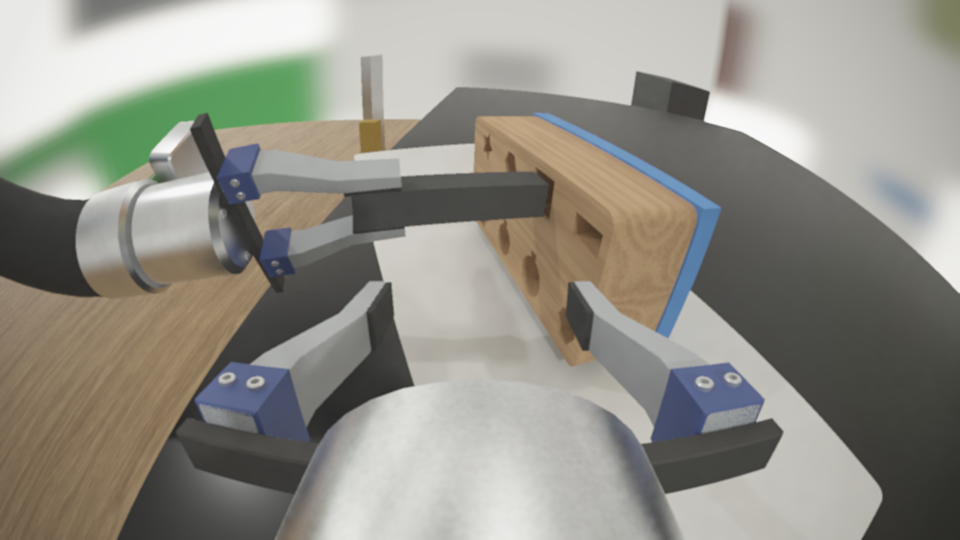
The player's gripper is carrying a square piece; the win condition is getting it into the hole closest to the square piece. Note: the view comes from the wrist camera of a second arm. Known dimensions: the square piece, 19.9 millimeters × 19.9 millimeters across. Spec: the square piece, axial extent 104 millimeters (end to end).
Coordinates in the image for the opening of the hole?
[542, 193]
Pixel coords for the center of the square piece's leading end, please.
[539, 193]
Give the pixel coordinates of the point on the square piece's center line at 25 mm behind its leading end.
[499, 195]
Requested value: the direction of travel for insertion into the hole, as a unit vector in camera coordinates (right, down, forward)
[0.95, -0.13, 0.27]
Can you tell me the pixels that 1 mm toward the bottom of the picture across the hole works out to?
1.7
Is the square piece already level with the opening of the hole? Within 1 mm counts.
Yes
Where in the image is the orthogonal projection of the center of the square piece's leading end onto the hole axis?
[541, 193]
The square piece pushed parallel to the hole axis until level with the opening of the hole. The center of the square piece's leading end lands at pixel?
[540, 193]
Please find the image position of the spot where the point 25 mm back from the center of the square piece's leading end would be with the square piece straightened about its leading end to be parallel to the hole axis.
[498, 196]
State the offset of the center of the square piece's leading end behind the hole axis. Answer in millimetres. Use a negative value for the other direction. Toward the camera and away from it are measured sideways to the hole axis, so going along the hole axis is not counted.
+2
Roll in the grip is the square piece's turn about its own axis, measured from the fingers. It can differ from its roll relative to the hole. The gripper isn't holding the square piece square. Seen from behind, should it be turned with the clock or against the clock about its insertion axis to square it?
It should be turned with the clock.
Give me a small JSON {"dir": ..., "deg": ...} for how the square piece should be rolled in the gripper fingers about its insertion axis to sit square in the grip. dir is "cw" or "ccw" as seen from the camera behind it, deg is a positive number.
{"dir": "cw", "deg": 19}
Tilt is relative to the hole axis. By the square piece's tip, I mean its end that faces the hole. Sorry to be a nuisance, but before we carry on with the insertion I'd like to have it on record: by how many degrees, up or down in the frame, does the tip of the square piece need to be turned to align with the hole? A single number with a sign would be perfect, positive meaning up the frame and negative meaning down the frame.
+2°
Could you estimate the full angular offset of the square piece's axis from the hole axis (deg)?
2
